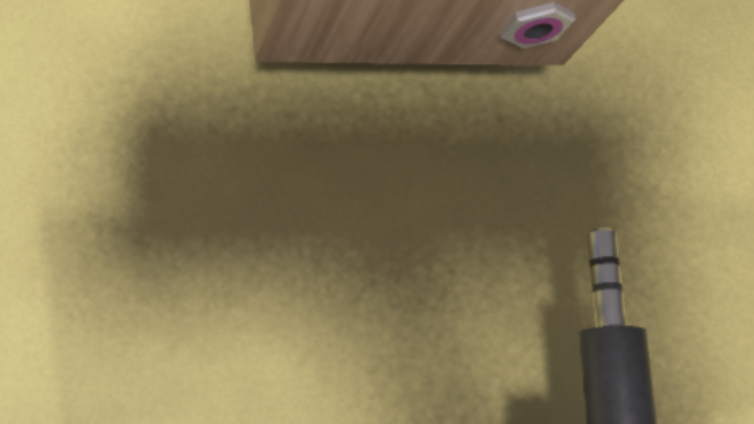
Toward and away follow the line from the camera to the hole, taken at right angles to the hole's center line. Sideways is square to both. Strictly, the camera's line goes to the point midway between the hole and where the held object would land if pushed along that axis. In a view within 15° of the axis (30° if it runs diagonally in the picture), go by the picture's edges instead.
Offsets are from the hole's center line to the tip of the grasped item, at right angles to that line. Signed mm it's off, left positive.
-2.0 mm
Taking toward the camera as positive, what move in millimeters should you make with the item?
1.4 mm
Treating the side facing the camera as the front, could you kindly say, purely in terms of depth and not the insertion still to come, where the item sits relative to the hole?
Behind it
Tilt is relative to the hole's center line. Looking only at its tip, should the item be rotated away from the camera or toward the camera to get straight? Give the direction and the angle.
Away from the camera, 4°
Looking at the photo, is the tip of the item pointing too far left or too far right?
It's pointing too far right.
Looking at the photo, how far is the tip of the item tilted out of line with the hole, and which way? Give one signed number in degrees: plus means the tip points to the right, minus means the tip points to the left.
6°
